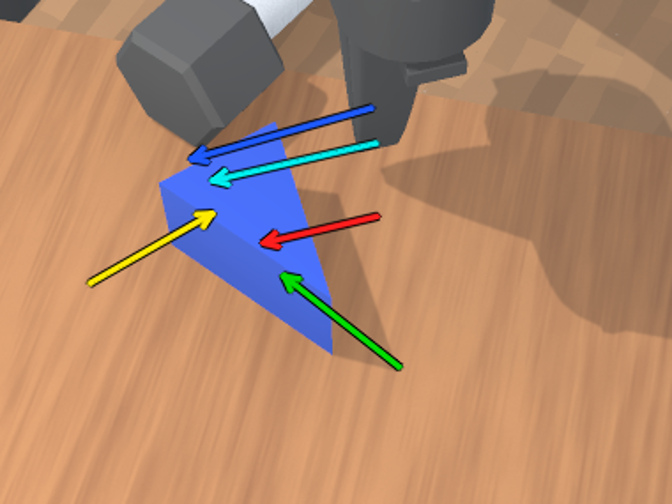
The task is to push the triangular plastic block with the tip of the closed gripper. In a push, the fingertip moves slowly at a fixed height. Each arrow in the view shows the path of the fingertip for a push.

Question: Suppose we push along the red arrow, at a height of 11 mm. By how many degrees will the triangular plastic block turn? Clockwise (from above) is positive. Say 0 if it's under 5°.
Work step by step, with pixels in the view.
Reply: The push goes from [377, 216] to [263, 243].
In the view, it goes mostly left.
The center of mass is at [257, 230]. Projected to the push's height, it's at [258, 243].
The push's line passes through the center of mass.
Pushing left, through the center of mass, slides it with almost no turn.
Answer: 0
